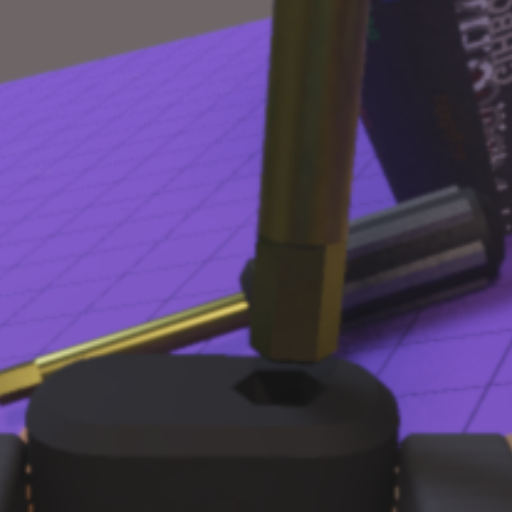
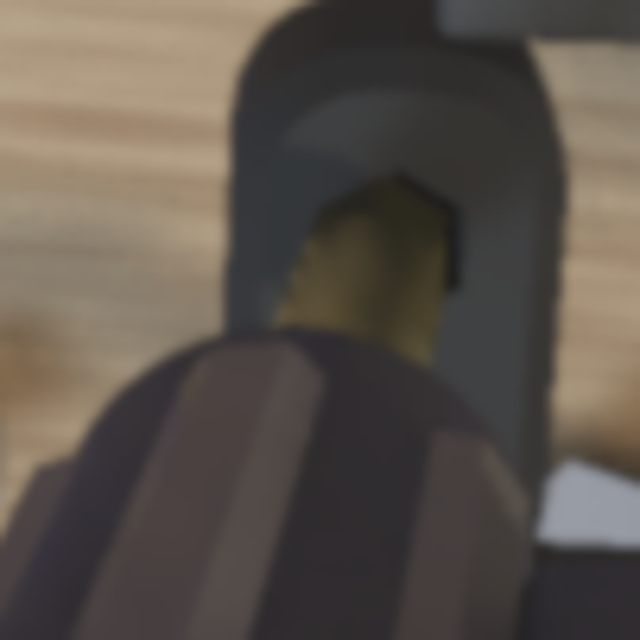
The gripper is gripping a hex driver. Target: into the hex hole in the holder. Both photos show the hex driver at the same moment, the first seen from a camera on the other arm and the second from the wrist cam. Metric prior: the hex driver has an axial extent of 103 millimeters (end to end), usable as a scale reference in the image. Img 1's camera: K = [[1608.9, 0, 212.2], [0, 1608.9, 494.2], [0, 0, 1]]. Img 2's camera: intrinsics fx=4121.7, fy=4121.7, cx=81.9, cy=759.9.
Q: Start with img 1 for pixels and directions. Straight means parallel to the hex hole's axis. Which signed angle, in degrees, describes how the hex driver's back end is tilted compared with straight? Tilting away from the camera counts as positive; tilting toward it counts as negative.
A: +6°
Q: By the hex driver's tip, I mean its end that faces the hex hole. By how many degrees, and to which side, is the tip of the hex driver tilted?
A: 3° to the left
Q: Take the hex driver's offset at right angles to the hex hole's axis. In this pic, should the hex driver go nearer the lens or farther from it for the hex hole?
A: Nearer
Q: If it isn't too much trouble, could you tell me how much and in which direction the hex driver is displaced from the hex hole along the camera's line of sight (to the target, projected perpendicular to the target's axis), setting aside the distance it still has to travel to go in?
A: 0.9 mm away from the camera
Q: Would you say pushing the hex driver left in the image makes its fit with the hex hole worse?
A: No
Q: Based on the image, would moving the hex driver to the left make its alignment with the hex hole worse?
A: No
